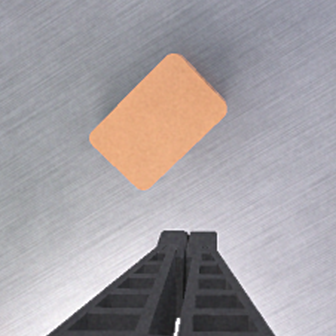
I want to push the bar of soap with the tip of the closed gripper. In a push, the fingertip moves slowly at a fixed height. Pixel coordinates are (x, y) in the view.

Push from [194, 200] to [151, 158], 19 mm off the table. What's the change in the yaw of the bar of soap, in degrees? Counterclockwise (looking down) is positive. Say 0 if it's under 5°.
-24
